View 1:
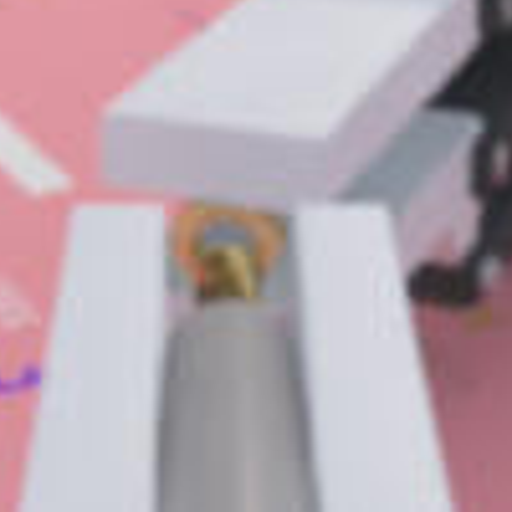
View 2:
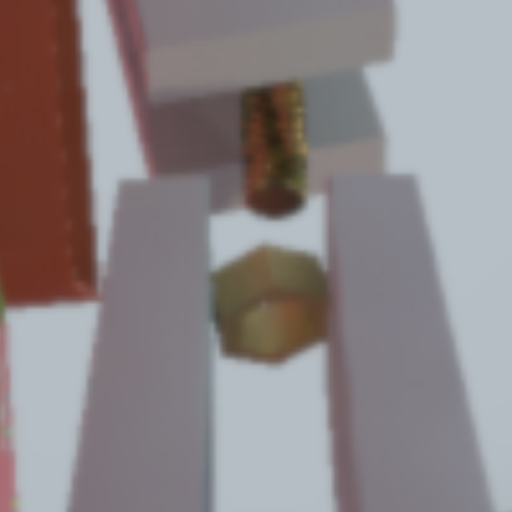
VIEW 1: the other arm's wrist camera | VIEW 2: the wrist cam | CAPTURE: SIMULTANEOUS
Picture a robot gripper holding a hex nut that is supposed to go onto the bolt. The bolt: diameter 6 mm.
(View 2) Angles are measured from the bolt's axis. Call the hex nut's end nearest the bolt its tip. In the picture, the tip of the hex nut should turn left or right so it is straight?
right
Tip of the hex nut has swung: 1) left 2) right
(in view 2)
1
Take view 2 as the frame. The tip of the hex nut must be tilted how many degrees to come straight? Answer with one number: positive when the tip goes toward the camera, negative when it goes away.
+6°
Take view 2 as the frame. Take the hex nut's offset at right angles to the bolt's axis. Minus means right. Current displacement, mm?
1.2 mm
